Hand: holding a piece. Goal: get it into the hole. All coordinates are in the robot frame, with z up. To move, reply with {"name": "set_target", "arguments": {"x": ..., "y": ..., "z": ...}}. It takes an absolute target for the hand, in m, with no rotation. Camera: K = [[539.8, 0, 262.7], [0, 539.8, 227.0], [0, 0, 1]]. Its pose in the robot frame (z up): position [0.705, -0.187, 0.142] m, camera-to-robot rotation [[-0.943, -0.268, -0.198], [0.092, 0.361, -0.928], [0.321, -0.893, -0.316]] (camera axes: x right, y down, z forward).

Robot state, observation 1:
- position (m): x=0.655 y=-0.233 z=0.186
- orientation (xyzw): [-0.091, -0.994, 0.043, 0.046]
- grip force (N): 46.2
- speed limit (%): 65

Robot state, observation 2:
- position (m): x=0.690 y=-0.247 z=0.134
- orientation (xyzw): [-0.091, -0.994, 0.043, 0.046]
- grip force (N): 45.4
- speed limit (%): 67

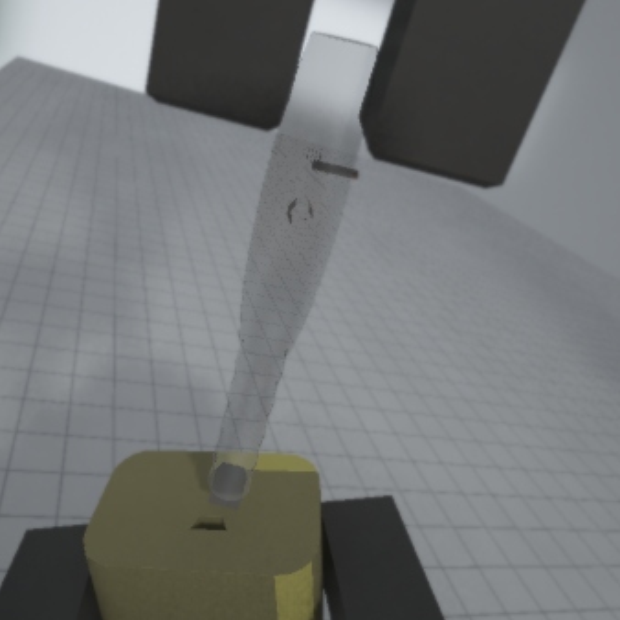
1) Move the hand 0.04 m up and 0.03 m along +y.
{"name": "set_target", "arguments": {"x": 0.690, "y": -0.217, "z": 0.174}}

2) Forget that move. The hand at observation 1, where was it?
x=0.655 y=-0.233 z=0.186
